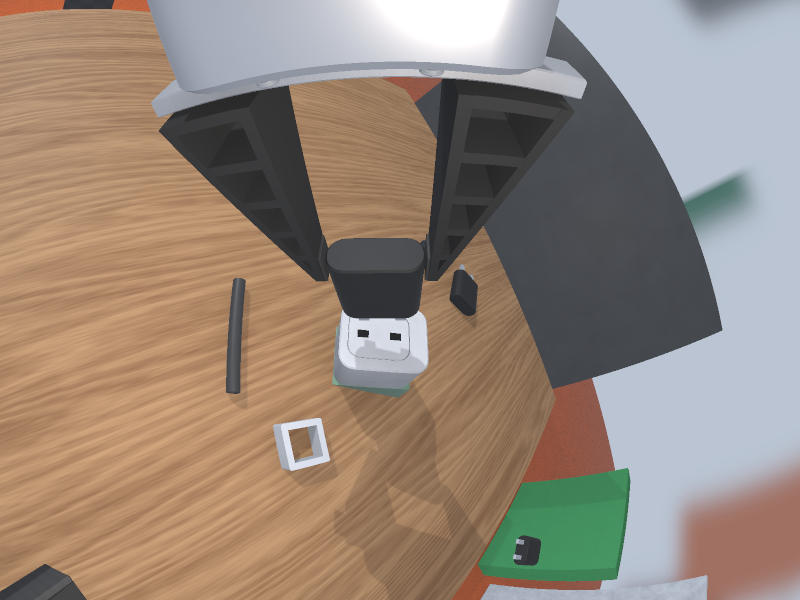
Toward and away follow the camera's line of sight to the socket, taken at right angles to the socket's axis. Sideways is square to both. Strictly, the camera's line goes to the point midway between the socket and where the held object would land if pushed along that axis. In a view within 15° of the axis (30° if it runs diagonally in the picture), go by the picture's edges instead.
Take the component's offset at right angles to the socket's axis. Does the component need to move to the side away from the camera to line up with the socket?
No
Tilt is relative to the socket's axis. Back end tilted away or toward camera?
toward
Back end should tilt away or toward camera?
away
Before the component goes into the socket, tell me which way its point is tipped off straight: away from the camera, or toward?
Away
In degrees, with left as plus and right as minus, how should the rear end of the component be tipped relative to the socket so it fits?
-13°
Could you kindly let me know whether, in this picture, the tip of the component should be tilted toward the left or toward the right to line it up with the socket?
The tip should be tilted toward the left.
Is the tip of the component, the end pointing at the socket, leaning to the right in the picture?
Yes
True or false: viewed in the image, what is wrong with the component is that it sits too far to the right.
False
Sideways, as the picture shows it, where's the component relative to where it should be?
Too far left
